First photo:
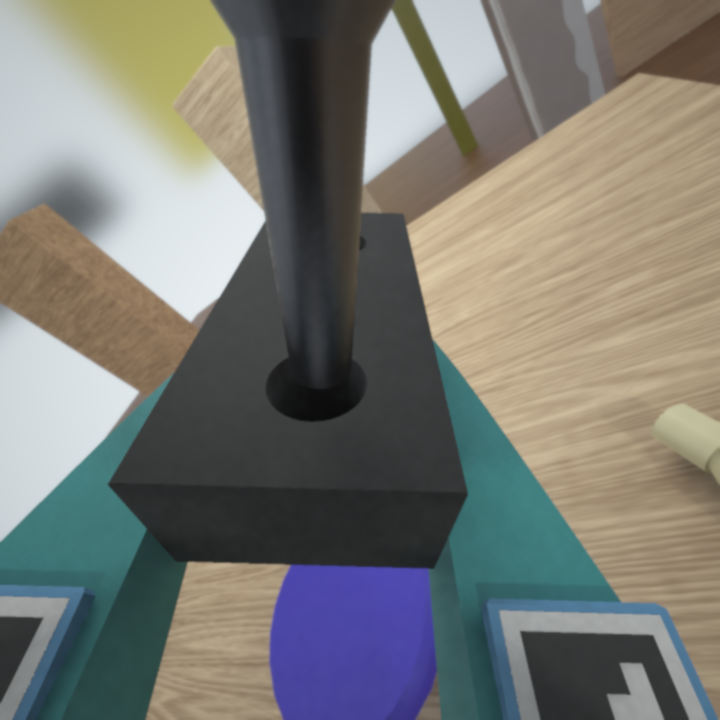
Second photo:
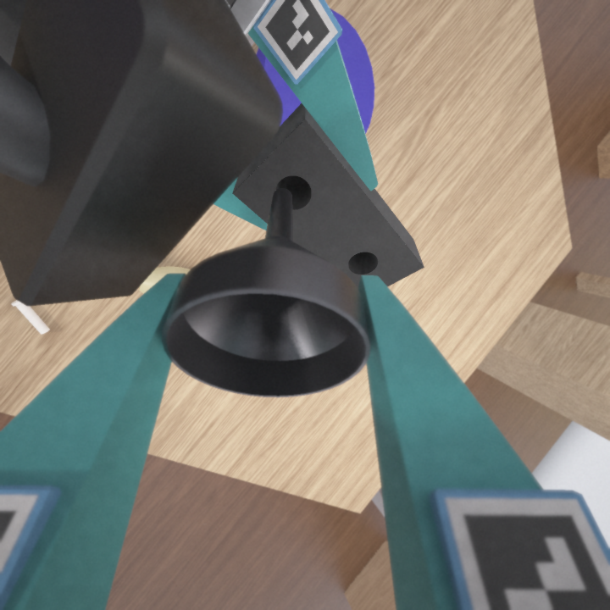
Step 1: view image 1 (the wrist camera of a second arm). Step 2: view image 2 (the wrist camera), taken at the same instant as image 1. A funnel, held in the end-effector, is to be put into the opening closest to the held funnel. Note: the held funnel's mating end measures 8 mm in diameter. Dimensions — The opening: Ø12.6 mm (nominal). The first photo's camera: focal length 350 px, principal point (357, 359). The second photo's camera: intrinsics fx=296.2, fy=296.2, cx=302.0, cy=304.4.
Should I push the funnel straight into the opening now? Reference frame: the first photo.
Not yet. Move the funnel 3.7 mm further from the camera. Then push it straight in.
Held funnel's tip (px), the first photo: (321, 367)
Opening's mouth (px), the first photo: (316, 381)
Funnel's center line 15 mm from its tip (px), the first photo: (313, 224)
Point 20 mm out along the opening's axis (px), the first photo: (303, 219)
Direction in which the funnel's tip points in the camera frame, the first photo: [-0.03, 0.77, 0.64]
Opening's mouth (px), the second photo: (293, 193)
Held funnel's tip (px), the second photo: (282, 197)
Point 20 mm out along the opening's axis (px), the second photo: (291, 226)
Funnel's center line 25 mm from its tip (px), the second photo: (278, 245)
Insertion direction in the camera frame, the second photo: [0.02, -0.75, 0.66]
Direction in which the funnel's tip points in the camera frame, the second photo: [0.01, -0.77, 0.64]
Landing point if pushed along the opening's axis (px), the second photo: (283, 188)
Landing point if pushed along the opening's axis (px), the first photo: (323, 403)
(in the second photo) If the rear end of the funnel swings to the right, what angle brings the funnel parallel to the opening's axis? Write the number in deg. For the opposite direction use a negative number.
-1
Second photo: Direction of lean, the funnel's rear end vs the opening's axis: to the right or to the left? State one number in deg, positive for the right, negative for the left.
1
